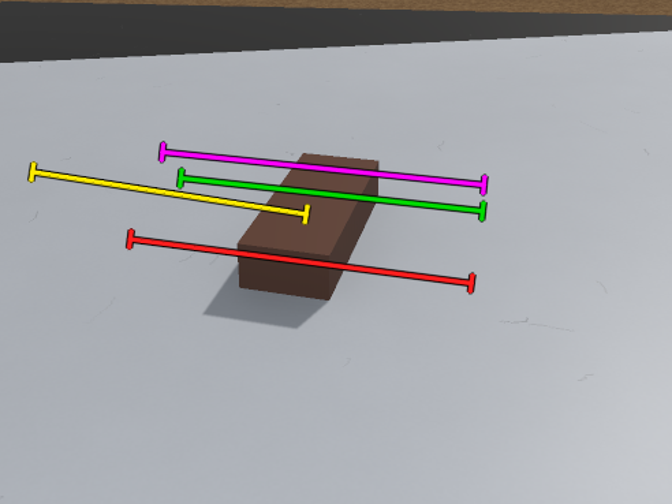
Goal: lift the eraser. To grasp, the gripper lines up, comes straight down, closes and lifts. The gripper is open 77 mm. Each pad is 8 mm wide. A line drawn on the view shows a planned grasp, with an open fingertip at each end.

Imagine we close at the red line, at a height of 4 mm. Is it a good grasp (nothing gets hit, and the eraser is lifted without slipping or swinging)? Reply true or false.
true
